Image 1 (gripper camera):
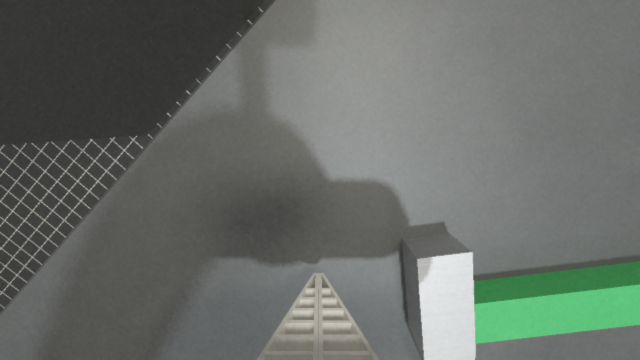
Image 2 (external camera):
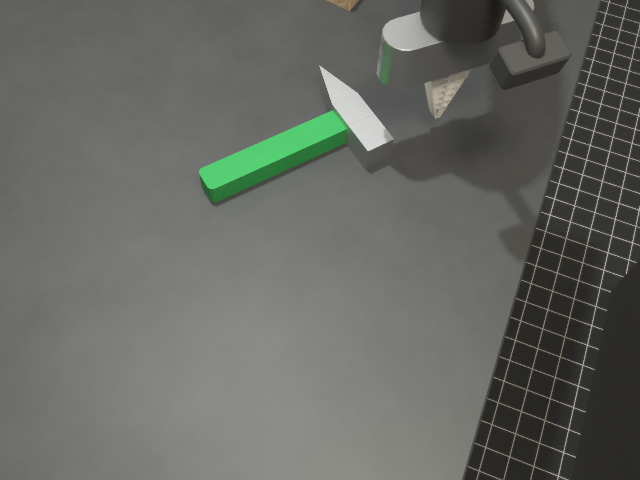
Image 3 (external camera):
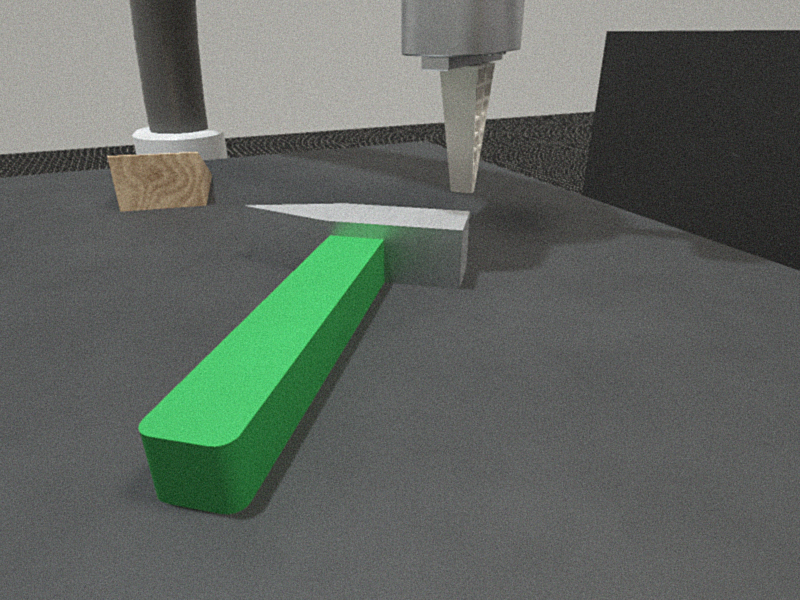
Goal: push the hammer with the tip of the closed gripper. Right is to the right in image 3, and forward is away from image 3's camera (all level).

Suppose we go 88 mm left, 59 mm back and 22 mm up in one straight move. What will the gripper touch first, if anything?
Nothing
